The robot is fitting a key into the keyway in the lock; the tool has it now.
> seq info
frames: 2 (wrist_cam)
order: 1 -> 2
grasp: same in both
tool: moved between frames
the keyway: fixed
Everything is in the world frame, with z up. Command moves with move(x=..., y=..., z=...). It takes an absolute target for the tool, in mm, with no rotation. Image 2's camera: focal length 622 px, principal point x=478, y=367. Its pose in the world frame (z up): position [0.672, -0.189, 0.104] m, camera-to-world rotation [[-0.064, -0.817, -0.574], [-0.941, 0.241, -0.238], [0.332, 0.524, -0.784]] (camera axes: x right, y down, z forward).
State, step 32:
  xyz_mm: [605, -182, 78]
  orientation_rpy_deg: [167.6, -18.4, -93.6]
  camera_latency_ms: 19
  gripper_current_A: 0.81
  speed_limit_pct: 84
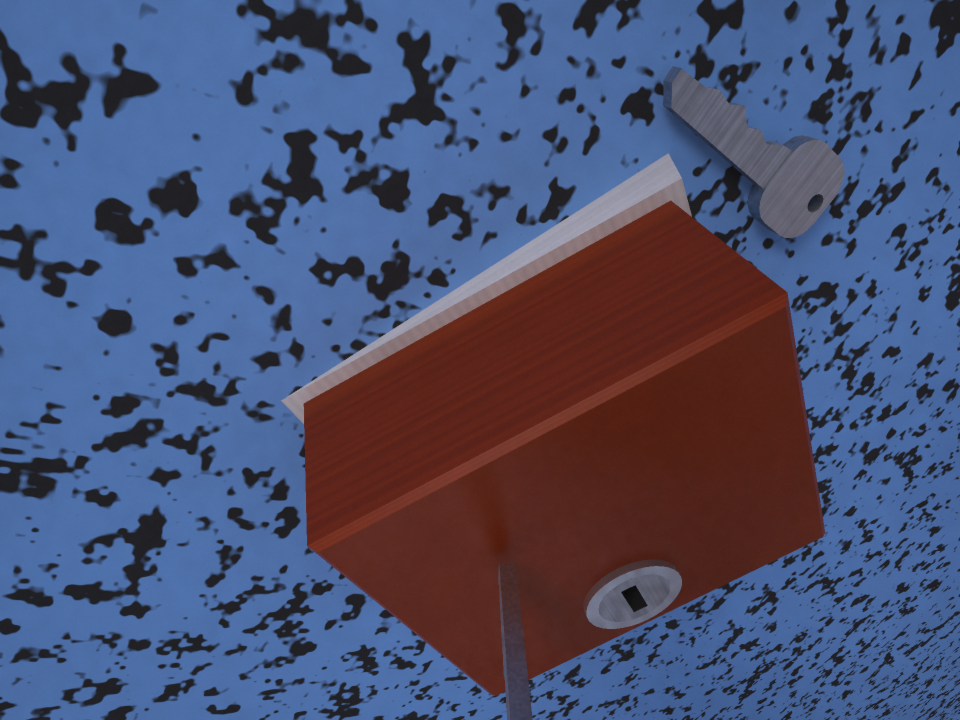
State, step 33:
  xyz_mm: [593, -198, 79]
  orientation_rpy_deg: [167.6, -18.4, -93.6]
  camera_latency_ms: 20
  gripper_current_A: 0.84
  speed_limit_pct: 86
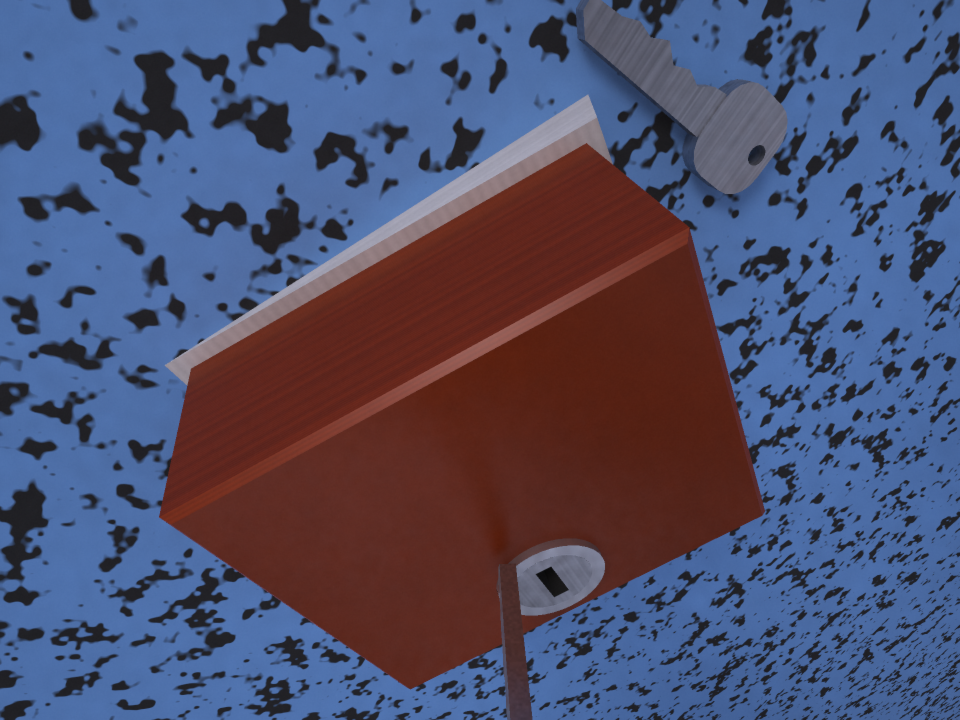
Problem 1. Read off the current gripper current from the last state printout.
0.84 A
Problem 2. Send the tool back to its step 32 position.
move(x=605, y=-182, z=78)
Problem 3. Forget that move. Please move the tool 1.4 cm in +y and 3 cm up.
move(x=593, y=-184, z=109)
